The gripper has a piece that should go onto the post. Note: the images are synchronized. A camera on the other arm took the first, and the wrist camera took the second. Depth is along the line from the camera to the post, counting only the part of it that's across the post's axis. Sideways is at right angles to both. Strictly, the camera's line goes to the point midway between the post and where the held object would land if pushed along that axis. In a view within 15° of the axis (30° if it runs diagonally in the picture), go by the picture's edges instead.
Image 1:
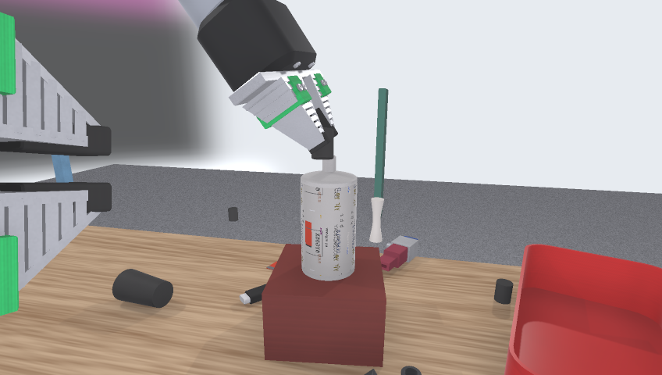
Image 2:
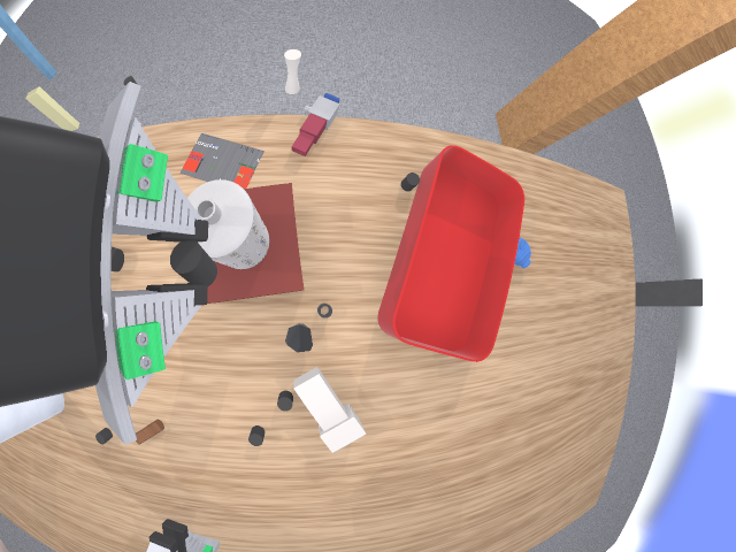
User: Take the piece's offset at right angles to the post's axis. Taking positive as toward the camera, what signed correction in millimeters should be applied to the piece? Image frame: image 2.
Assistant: -16.6 mm

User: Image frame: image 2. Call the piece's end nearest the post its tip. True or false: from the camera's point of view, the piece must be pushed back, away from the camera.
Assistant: True

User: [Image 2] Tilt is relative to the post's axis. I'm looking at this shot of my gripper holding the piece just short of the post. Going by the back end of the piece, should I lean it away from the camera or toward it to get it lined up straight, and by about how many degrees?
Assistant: Toward the camera, 11.4°

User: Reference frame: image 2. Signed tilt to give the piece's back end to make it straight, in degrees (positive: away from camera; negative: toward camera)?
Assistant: -11.4°

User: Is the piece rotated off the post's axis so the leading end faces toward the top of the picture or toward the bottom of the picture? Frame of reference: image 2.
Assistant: Down

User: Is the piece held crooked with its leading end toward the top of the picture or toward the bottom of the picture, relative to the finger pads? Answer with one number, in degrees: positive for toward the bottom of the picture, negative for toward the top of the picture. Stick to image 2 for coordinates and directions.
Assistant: 21.5
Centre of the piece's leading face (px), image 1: [322, 158]
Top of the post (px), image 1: [329, 156]
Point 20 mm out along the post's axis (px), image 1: [329, 130]
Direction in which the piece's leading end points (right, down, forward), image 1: [0.00, 1.00, -0.05]
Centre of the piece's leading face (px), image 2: [203, 273]
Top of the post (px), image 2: [205, 209]
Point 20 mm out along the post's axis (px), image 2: [191, 196]
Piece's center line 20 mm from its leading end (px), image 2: [185, 256]
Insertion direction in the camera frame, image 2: [-0.22, 0.06, 0.97]
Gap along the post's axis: 3.6 mm
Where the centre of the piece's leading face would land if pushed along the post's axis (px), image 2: [205, 273]
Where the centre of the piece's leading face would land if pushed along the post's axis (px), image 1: [322, 163]

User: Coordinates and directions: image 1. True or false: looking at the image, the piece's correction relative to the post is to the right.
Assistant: True
